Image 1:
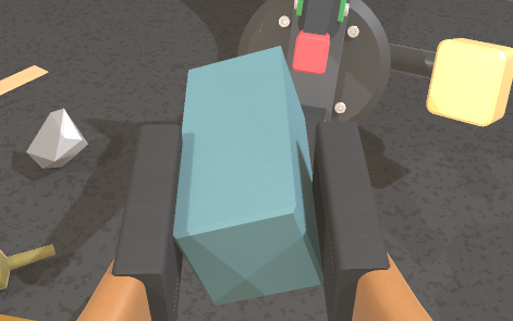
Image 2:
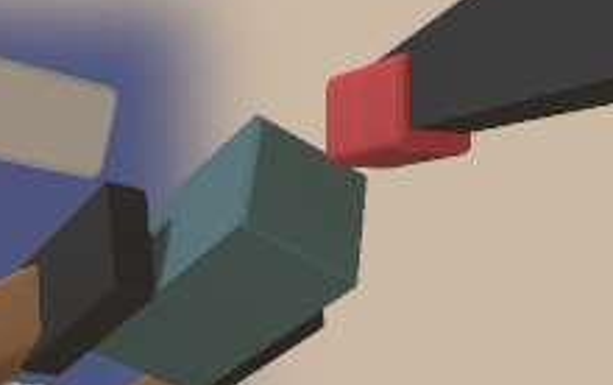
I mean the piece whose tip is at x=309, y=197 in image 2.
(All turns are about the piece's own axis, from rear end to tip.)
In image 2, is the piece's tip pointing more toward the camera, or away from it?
toward

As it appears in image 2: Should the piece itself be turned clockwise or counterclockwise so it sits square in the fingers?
counterclockwise
